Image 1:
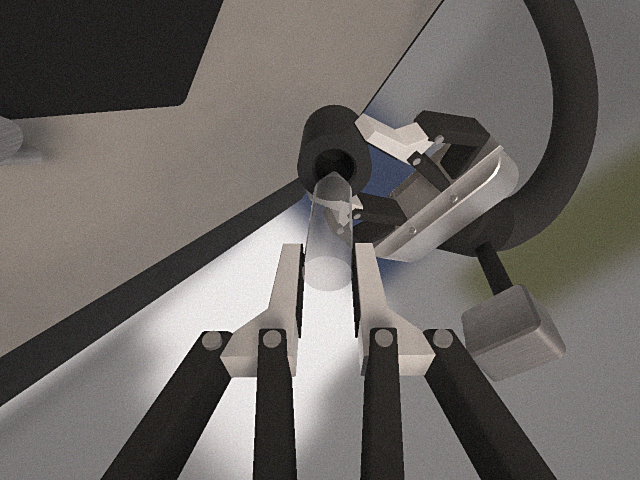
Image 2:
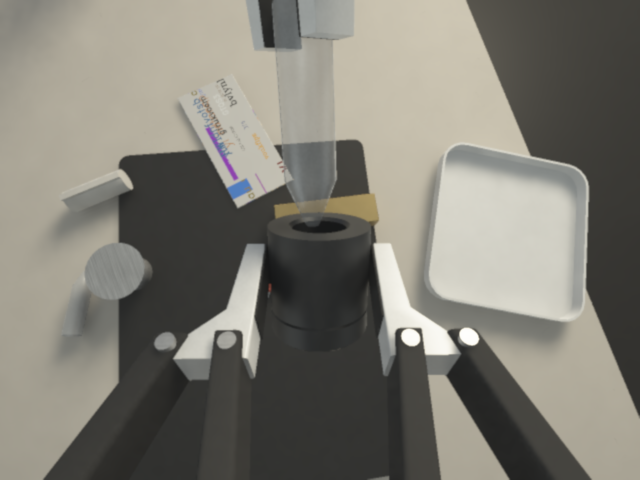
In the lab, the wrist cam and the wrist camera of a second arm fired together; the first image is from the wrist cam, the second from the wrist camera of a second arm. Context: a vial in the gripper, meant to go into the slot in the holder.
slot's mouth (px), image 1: (334, 169)
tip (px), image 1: (334, 175)
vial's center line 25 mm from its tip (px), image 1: (332, 206)
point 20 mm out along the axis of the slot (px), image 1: (334, 192)
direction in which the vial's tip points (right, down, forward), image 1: [0.04, -0.65, 0.76]
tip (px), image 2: (312, 225)
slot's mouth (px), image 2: (319, 224)
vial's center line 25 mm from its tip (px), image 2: (309, 146)
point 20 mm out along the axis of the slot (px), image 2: (319, 163)
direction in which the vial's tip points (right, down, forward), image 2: [0.03, 0.96, 0.29]
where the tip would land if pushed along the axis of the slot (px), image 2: (312, 225)
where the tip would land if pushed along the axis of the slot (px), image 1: (334, 175)

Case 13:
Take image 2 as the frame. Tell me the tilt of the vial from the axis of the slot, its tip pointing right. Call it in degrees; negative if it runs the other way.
2.2

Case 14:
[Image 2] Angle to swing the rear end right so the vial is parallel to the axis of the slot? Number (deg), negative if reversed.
2.2

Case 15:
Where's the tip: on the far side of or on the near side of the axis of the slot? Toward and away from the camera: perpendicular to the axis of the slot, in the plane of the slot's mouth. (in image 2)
near side

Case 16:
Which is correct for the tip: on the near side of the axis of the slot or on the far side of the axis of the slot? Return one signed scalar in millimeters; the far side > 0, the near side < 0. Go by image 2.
-1.7

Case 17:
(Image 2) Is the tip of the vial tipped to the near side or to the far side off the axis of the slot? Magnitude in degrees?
near side, 1.1°

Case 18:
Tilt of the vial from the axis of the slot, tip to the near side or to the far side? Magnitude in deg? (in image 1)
near side, 1.0°

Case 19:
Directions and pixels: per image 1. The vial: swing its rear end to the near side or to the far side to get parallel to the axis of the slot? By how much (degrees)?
near side, 1.0°
